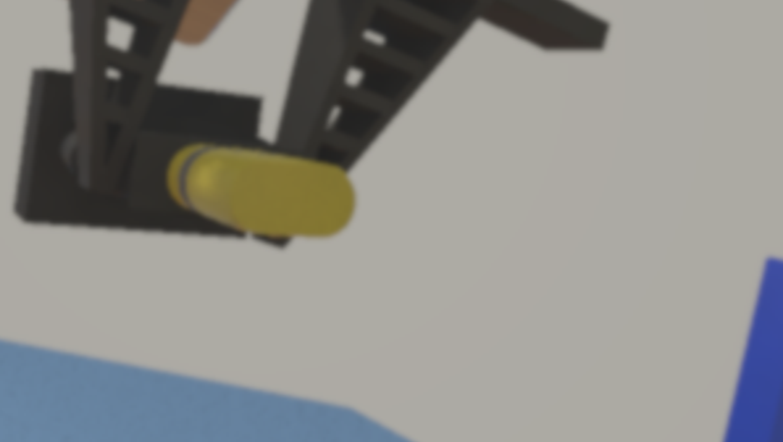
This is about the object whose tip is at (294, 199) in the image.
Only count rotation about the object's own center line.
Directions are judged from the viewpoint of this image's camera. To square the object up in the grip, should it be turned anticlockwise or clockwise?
Clockwise

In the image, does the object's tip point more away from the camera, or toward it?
Toward

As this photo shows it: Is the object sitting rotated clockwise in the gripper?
No

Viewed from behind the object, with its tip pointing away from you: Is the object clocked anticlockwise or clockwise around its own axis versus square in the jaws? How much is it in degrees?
12° clockwise
